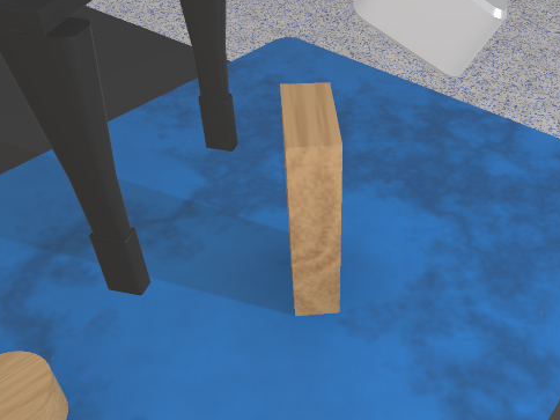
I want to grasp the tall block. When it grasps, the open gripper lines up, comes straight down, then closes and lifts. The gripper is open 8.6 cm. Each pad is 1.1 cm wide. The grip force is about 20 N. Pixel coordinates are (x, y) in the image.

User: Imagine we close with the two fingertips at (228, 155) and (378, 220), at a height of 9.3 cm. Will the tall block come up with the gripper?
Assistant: No
